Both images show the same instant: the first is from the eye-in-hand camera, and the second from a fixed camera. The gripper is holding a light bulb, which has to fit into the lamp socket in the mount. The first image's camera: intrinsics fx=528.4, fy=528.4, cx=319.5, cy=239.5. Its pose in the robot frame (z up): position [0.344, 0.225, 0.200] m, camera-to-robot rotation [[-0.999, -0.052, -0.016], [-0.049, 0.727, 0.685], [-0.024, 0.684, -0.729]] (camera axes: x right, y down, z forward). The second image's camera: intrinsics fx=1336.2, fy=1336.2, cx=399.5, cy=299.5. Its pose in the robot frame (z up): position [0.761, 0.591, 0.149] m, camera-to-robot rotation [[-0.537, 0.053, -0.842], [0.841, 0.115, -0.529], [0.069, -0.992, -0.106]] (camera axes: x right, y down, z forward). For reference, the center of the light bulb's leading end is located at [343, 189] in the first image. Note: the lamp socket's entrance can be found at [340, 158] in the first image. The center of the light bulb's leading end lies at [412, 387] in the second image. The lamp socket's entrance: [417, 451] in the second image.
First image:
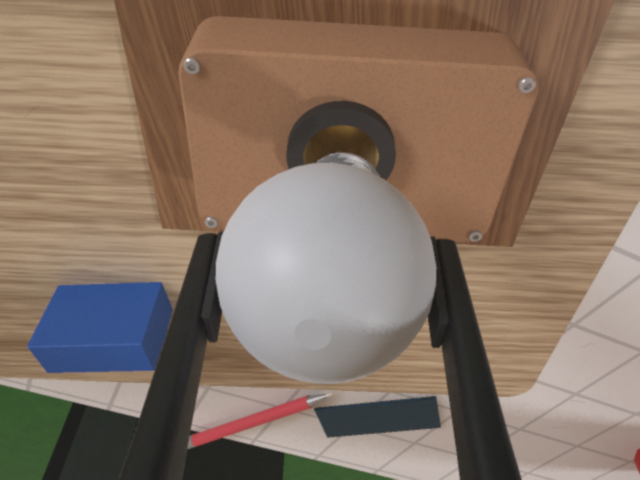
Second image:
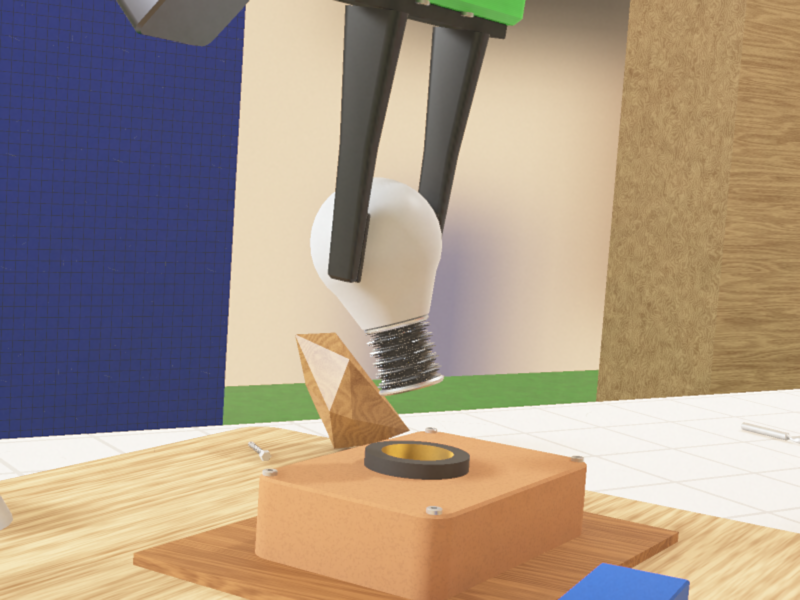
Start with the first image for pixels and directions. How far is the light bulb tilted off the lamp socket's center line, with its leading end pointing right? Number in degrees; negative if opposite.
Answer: +4.3
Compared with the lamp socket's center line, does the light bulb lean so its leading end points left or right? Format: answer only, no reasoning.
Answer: Right
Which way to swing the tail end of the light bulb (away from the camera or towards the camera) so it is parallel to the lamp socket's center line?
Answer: Away
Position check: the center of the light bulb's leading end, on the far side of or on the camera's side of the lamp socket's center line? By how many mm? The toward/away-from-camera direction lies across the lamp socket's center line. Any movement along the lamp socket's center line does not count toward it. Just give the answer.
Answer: 4 mm to the camera's side
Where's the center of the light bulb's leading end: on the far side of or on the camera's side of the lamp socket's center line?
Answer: Camera's side
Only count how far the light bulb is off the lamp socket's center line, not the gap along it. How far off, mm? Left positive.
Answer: -1 mm
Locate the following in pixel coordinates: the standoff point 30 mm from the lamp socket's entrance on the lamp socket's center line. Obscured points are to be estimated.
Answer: [341, 211]
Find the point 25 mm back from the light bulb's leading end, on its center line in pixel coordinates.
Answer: [336, 218]
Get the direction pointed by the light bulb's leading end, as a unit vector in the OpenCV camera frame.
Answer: [0.11, -0.42, 0.90]
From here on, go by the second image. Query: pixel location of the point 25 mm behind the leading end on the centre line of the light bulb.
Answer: [396, 323]
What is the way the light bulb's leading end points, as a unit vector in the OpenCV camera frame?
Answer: [0.24, 0.97, 0.03]
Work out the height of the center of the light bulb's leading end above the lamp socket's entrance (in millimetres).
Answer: 24
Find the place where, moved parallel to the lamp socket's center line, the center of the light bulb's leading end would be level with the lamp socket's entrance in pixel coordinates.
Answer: [407, 449]
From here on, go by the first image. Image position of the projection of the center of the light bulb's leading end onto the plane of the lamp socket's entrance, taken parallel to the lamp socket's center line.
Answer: [342, 148]
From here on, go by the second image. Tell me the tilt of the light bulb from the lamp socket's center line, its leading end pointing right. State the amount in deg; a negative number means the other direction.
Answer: +18.1
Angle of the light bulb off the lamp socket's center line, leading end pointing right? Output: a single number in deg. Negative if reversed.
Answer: +18.1
